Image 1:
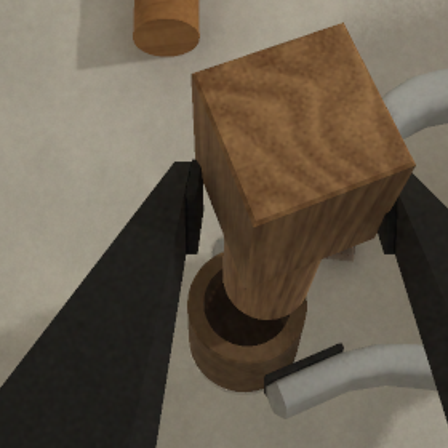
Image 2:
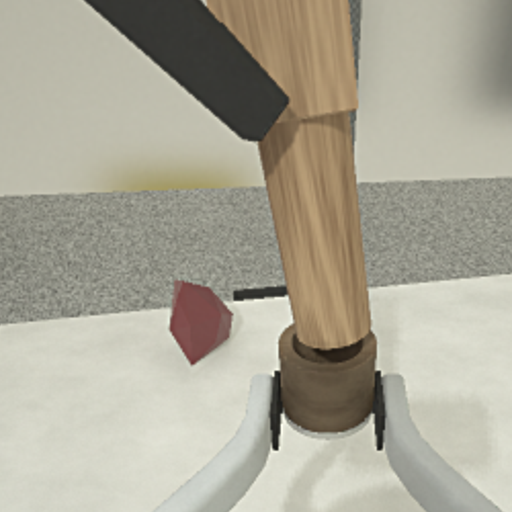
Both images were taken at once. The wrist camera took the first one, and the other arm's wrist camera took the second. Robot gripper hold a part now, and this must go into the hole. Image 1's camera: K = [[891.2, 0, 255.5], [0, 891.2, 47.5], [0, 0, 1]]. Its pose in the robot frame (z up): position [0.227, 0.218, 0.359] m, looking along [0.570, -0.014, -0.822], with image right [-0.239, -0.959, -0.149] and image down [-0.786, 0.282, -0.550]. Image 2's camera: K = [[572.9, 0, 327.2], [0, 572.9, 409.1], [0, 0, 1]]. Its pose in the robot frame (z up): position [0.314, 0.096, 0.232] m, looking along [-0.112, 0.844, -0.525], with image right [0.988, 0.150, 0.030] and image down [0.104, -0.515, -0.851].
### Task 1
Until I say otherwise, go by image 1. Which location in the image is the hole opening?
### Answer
(247, 302)
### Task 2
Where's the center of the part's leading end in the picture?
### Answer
(266, 274)
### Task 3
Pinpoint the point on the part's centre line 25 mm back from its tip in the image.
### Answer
(273, 242)
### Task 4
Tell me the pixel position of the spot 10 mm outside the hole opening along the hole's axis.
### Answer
(249, 285)
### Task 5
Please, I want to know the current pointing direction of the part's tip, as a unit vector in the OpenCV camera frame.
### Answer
[-0.04, 0.47, 0.88]
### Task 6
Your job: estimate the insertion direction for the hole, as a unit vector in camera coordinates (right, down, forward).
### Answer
[-0.04, 0.60, 0.80]
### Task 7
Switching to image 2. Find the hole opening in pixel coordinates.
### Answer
(327, 341)
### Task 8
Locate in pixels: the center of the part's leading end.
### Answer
(333, 327)
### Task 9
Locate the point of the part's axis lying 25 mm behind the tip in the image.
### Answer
(318, 230)
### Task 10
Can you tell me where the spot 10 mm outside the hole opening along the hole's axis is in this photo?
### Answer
(327, 309)
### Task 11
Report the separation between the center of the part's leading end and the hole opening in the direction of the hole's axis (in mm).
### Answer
7.8
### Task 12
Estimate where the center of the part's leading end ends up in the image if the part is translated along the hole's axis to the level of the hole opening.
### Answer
(333, 352)
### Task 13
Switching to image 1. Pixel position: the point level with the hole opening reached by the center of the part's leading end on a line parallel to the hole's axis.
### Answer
(264, 288)
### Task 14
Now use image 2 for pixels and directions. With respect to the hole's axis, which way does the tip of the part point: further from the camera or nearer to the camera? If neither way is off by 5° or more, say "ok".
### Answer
ok
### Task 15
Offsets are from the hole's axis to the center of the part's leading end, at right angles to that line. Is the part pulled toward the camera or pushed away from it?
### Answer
pulled
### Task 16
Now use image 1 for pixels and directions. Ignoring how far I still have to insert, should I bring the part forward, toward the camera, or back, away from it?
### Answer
I should bring it forward.
